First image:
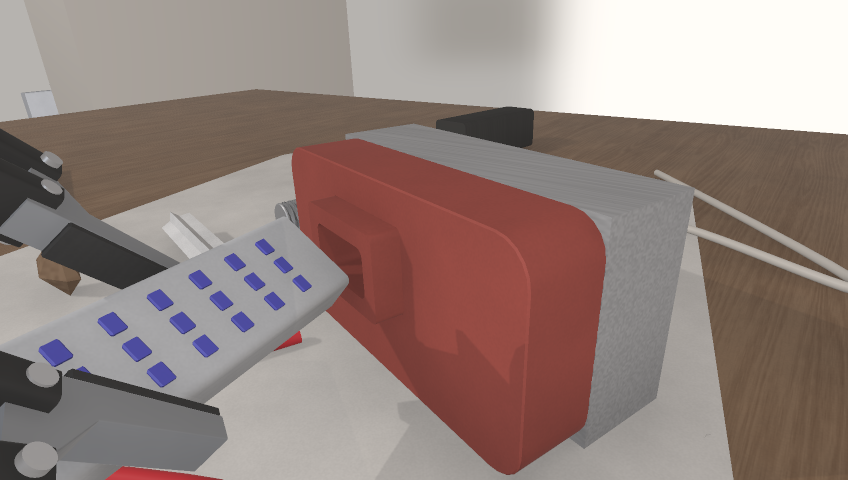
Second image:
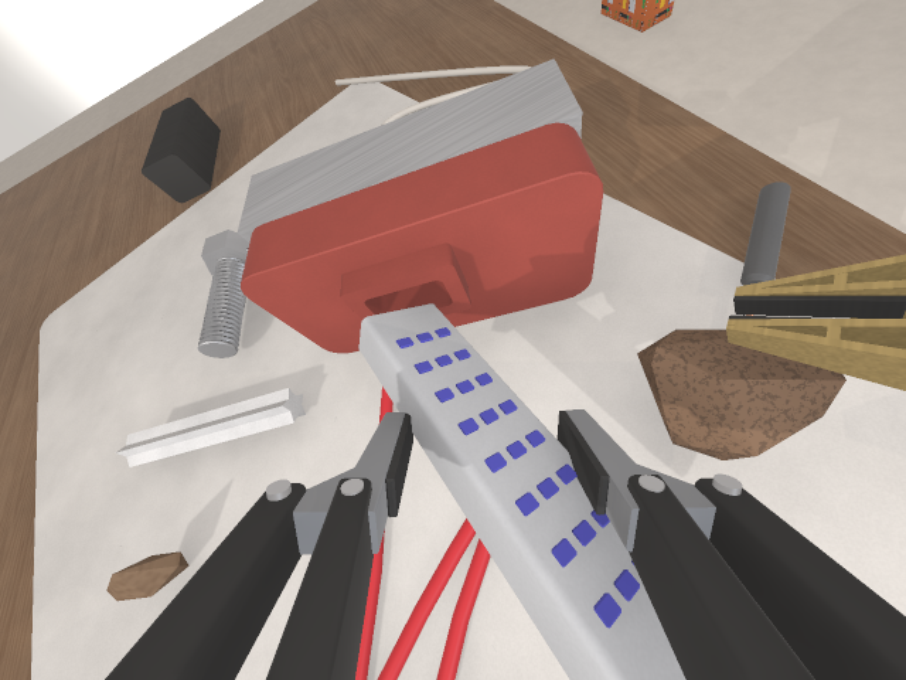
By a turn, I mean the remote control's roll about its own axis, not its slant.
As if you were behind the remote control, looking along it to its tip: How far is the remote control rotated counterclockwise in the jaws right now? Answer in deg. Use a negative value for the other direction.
-19
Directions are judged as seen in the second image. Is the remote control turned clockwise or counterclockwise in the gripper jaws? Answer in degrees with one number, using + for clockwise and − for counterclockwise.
19
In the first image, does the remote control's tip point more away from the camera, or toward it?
Away
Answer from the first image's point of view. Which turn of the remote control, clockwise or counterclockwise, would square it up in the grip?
Counterclockwise
